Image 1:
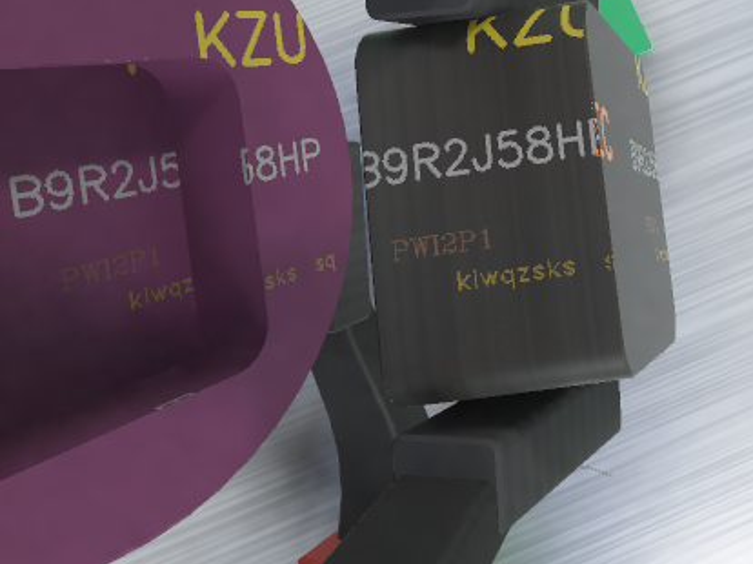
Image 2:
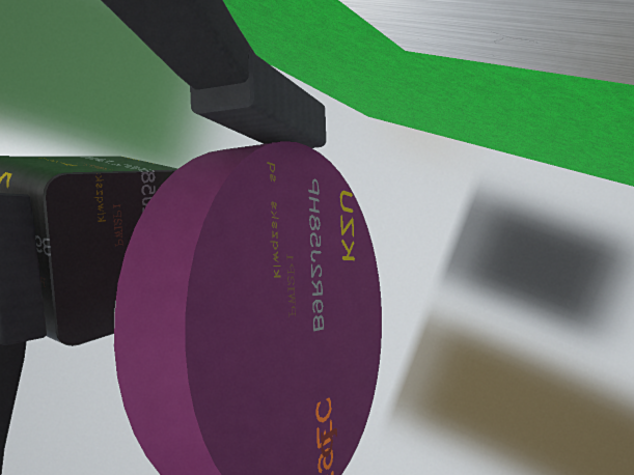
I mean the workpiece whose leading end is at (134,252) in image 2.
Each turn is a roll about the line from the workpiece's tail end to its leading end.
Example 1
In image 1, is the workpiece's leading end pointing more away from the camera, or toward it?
away
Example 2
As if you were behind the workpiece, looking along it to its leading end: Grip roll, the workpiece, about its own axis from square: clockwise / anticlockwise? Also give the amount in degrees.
8 degrees clockwise
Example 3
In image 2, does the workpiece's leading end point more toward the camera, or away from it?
toward
